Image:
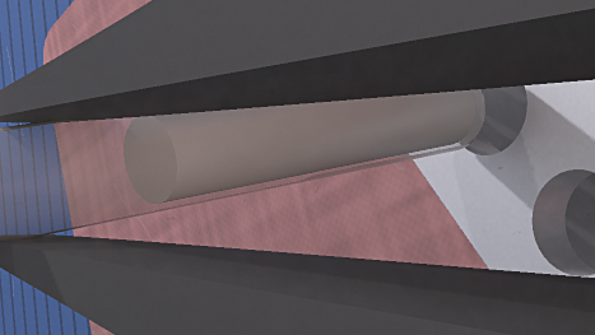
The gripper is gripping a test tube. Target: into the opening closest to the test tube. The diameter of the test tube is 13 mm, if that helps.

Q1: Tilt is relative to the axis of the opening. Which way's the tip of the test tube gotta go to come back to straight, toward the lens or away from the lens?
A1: Toward

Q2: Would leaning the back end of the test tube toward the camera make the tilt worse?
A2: Yes

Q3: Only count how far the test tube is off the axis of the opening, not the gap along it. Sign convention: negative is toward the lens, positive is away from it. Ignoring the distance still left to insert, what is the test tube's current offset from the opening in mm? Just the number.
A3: 2.0

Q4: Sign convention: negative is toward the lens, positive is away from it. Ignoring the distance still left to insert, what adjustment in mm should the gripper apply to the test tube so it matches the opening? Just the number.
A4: -2.0

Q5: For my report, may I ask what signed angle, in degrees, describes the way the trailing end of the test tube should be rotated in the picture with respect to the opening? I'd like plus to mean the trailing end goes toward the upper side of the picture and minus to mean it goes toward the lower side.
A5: +8°

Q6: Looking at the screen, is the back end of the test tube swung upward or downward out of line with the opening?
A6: downward
